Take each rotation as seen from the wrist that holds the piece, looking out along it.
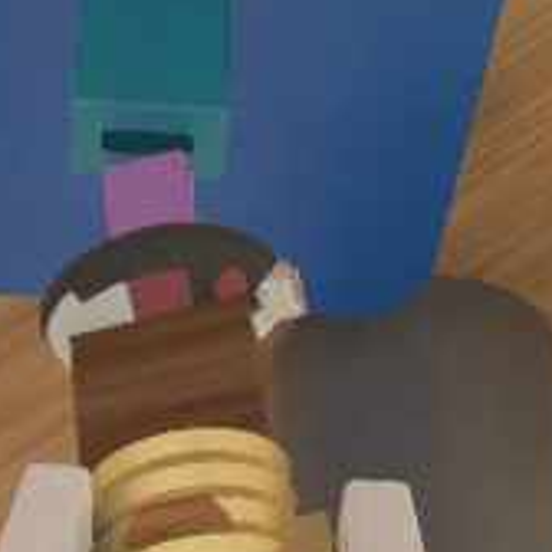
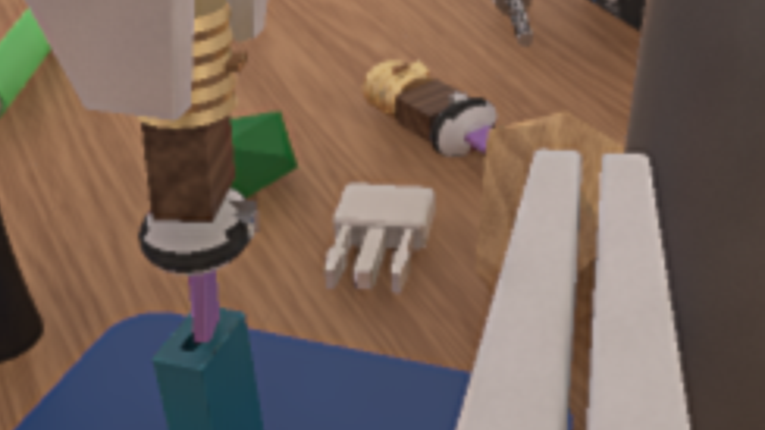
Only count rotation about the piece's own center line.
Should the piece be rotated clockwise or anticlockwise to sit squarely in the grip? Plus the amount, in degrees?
Clockwise, 14°

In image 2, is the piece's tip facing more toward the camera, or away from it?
Away

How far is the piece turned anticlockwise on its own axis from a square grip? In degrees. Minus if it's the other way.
14
